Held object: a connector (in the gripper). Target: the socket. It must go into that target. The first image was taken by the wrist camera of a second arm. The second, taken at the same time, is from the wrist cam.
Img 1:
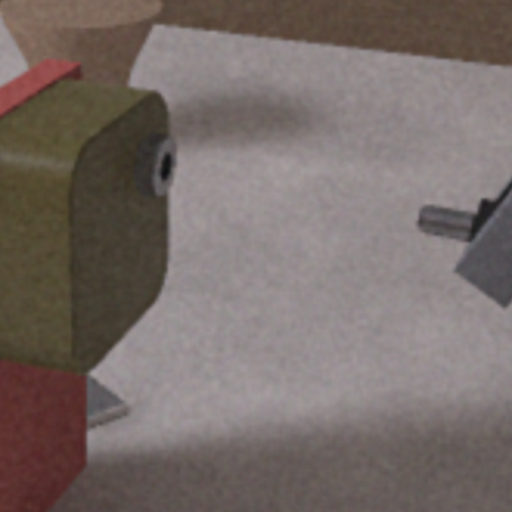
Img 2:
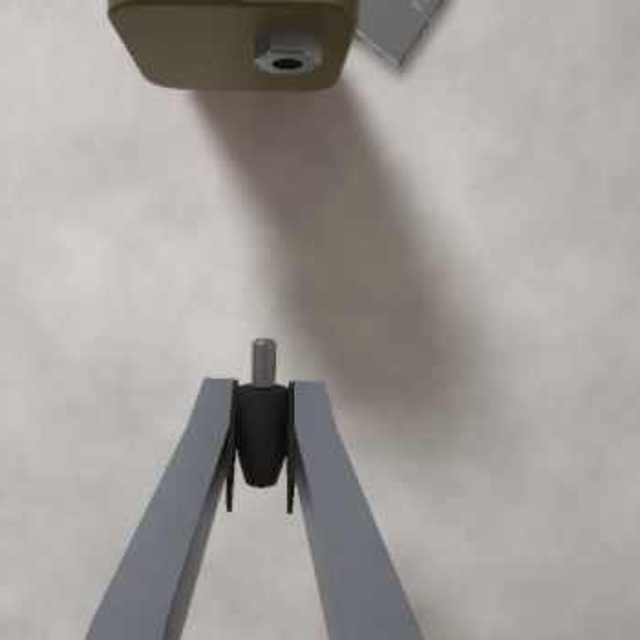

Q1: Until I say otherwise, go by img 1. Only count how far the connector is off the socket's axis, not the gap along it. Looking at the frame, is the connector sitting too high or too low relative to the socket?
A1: Too low
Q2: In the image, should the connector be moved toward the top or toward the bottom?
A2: Top
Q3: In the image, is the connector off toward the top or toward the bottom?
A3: Bottom
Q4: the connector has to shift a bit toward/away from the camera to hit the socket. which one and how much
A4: away, 2 mm
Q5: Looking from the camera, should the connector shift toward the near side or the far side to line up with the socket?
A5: Far side
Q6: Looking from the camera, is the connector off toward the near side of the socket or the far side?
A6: Near side
